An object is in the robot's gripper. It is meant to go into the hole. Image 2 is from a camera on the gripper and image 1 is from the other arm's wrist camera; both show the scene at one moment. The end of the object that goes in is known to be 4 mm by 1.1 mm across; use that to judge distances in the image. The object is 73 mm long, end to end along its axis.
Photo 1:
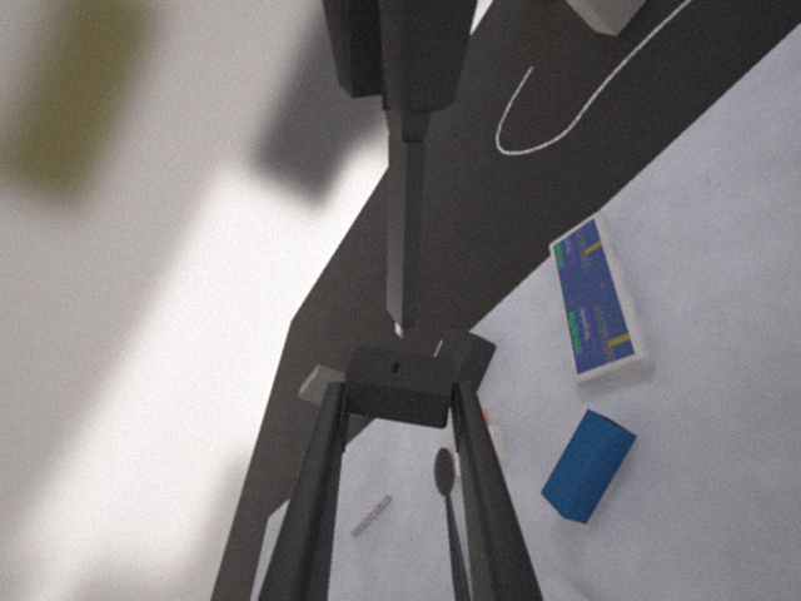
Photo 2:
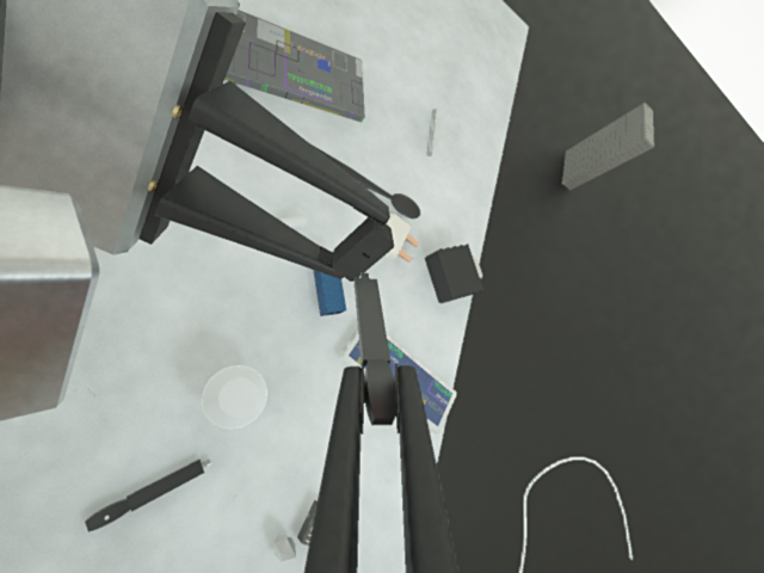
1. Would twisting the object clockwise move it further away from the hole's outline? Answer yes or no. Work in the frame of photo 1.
No
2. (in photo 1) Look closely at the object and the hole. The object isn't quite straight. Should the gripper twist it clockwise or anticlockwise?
clockwise
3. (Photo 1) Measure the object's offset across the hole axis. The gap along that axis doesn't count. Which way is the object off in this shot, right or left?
It's off to the right.
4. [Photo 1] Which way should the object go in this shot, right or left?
It should go left.
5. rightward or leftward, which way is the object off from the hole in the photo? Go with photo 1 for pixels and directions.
rightward
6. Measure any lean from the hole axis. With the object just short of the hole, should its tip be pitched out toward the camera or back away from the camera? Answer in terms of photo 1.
Back away from the camera
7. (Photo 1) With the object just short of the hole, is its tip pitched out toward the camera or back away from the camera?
Out toward the camera
